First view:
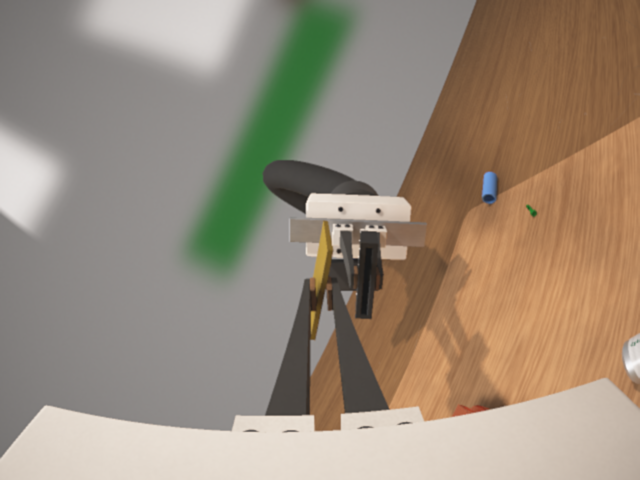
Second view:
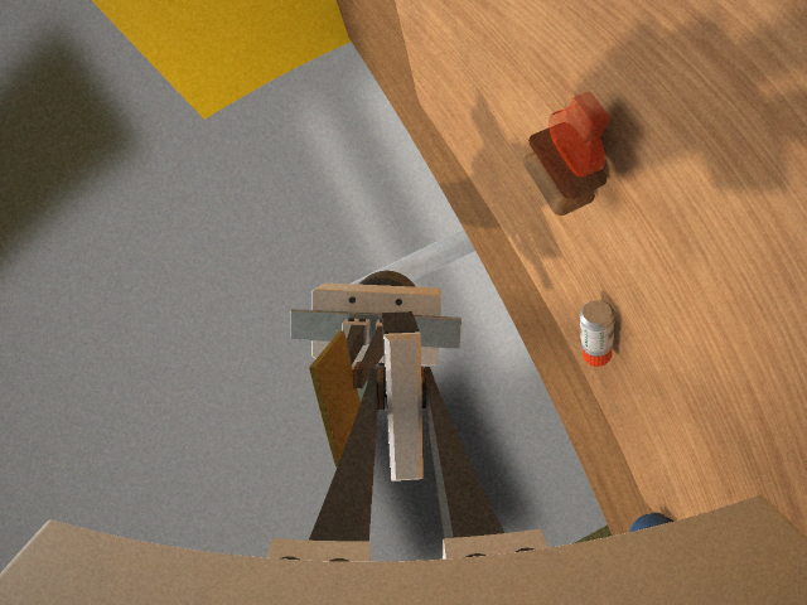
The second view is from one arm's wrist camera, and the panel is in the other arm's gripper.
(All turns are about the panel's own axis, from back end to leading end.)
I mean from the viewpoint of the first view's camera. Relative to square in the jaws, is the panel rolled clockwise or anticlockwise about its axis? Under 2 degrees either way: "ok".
clockwise
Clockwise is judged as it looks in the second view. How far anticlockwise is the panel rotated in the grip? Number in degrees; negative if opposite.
12.8
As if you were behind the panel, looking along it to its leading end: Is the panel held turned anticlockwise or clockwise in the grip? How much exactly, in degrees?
clockwise, 12.8 degrees
